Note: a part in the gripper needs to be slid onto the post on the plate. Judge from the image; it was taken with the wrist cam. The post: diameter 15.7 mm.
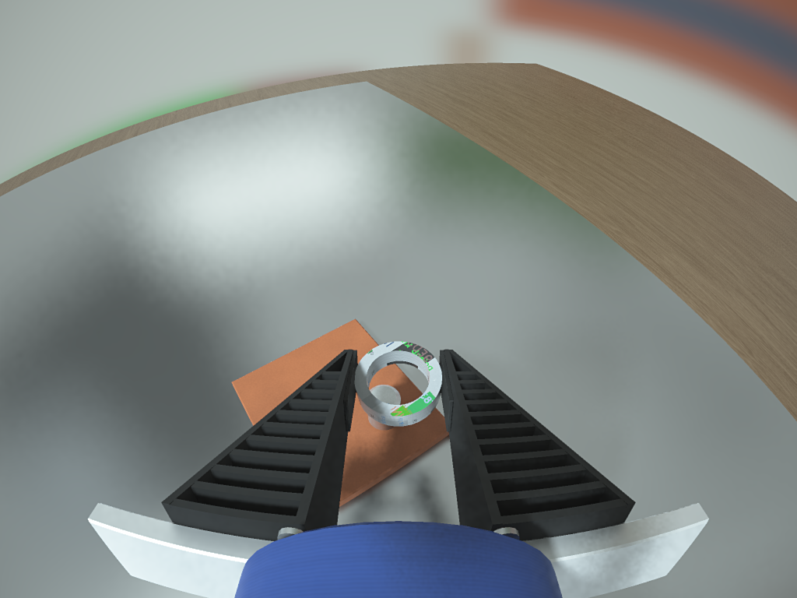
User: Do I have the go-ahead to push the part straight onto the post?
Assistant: Not yet. Swing the part's upper end 3° to the right and 3° away from the viewer, pivoting on its leading end. Shift the part 6.4 mm to the left and 14.9 mm away from the viewer. Then guide it straight on.
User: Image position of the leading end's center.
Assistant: [399, 388]
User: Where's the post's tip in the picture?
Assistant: [383, 396]
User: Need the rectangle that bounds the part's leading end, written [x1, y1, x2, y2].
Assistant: [357, 354, 440, 426]
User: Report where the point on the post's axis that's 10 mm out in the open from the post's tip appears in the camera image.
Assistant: [382, 384]
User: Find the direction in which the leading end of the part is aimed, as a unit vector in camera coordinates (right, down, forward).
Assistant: [0.04, 0.67, 0.74]
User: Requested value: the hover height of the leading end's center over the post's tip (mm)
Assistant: 29.9 mm
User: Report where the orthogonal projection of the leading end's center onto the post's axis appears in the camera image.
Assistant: [380, 356]
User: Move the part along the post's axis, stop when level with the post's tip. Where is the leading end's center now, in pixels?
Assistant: [398, 426]
